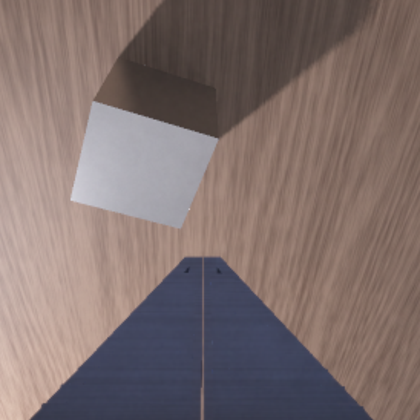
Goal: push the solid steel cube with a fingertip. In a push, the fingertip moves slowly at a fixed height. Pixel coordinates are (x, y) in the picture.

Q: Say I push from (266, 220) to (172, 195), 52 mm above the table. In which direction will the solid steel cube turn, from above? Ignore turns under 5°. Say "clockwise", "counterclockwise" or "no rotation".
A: clockwise
